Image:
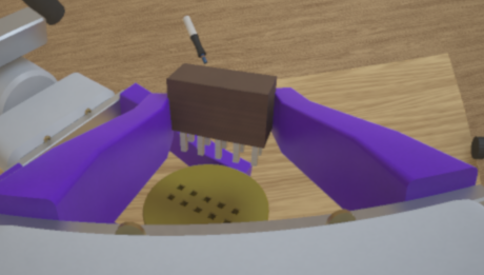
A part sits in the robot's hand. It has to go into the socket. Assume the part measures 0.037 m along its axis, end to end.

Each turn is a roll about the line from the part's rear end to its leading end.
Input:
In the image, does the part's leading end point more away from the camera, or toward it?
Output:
away

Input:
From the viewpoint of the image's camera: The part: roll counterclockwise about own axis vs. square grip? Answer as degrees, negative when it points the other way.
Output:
-20.7

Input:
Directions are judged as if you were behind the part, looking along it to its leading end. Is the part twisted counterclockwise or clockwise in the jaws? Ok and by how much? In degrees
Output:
clockwise, 20.7 deg

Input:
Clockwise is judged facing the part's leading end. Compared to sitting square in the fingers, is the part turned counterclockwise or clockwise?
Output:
counterclockwise

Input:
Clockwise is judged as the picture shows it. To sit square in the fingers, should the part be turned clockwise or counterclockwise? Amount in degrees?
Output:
counterclockwise, 20.7 deg
